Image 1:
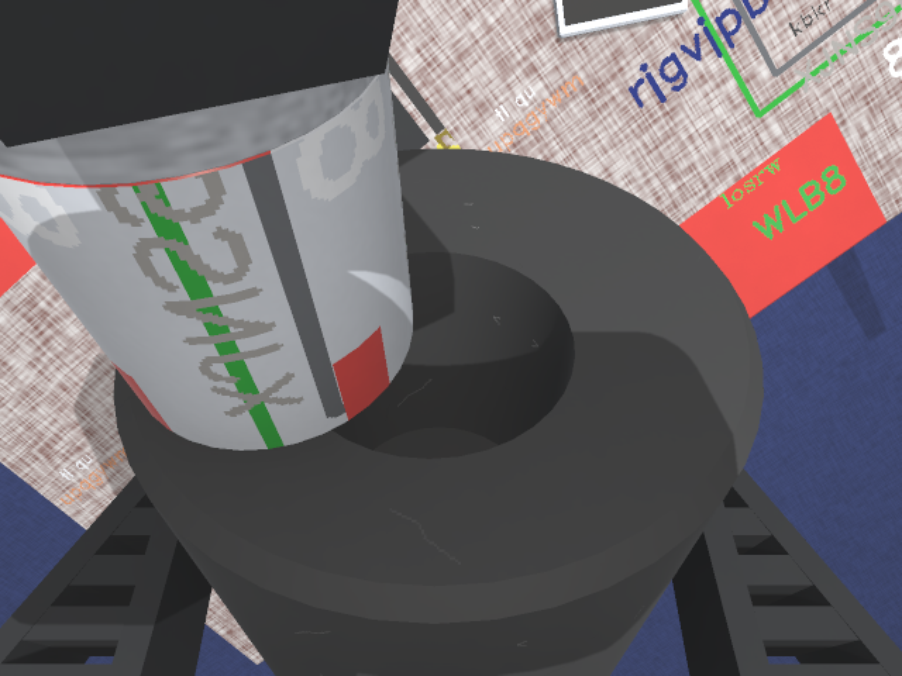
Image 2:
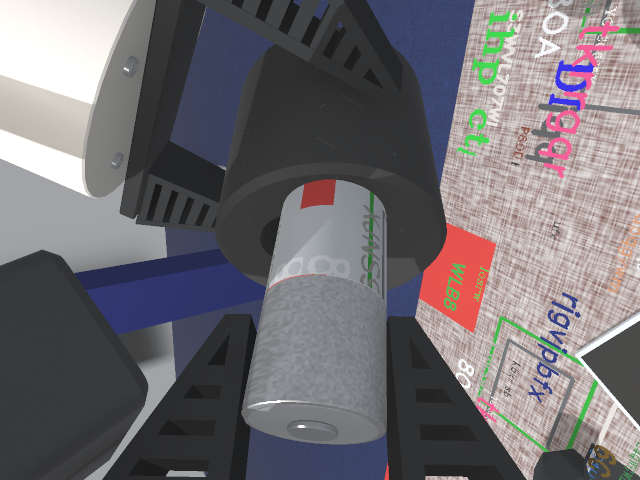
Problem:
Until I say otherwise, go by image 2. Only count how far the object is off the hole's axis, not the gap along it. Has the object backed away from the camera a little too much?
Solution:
No
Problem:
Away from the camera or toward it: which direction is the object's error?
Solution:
Toward the camera.
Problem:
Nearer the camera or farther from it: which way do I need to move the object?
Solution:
Farther from it.
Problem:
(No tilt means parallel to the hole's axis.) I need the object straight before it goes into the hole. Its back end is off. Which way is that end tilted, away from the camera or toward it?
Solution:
Toward the camera.
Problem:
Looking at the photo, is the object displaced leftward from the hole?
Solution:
No
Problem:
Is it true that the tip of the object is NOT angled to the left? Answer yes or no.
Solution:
yes
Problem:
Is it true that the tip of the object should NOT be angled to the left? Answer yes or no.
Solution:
no
